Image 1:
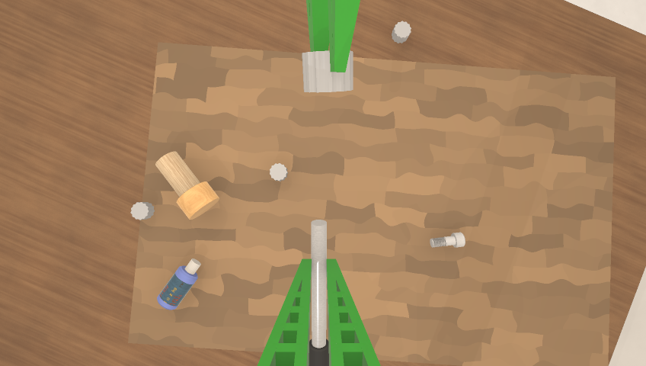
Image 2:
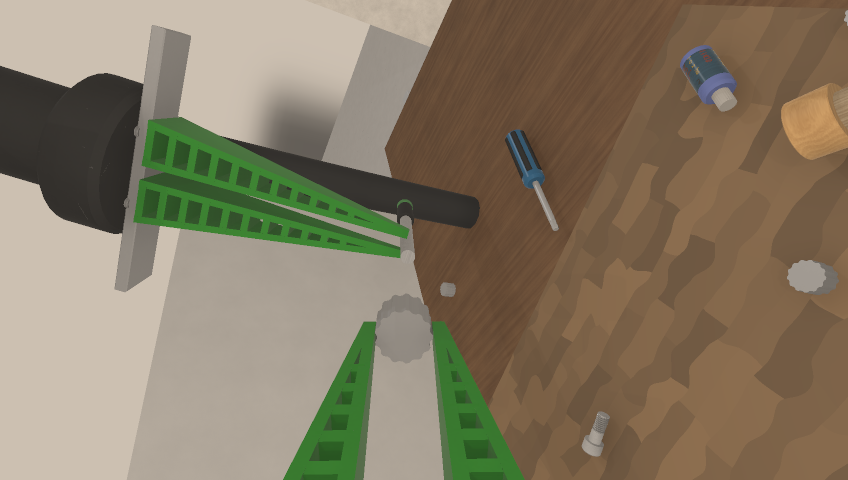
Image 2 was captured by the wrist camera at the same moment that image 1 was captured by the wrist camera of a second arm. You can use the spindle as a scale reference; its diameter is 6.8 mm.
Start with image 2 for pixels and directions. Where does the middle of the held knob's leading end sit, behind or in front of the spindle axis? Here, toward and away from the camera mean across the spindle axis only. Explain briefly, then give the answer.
Image 2: leading end at (403, 318), spindle at (407, 257)
Image 1: leading end at (328, 90), spindle at (318, 222)
Let g be the gap along the axis, d the offset away from image 2's camera, and s the offset to the right in image 2
s ≈ -2.6 mm
In image 2 it looks 21.6 mm out along the axis: 0.34 g + 0.94 d + 0.02 s = 21.6
In image 1 it looks 50.2 mm out along the axis: 0.93 g + 0.13 d + 0.36 s = 50.2
Solving: g = 54.5 mm, d = 3.3 mm
Final answer: Behind
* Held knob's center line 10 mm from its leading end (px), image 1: (327, 63)
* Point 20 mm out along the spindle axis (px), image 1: (318, 177)
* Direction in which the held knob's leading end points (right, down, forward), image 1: [0.04, 0.96, 0.29]
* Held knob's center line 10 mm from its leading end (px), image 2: (403, 331)
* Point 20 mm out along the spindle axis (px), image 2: (408, 273)
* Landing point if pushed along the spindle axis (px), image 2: (402, 263)
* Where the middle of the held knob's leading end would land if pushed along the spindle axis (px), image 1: (327, 223)

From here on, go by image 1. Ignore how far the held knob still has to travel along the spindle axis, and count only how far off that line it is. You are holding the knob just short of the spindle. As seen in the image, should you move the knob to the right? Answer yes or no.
No
